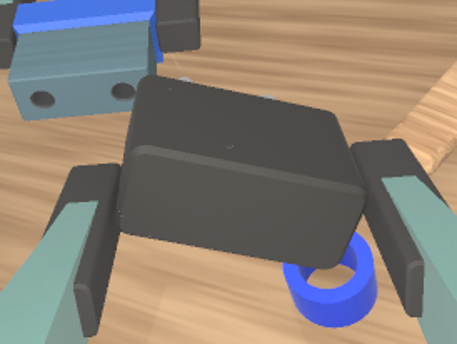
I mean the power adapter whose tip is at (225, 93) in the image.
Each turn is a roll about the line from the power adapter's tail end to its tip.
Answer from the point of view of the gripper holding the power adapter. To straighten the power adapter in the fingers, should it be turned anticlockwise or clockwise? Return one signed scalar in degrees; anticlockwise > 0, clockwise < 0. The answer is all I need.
19
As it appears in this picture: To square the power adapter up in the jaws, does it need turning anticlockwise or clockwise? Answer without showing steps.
anticlockwise
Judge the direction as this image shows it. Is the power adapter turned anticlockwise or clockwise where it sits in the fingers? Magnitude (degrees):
clockwise, 19°
